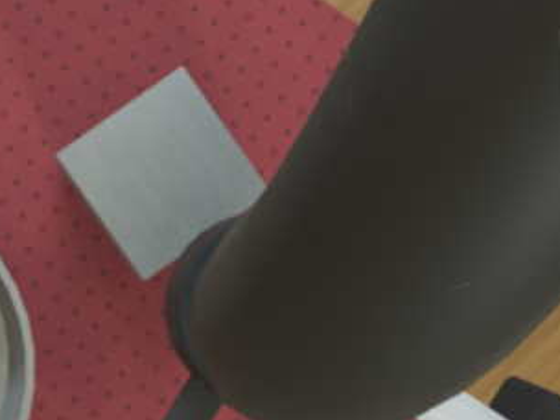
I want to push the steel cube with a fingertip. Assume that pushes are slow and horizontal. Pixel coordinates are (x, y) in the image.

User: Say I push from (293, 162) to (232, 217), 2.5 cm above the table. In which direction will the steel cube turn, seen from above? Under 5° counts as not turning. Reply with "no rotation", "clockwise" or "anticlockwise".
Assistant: clockwise
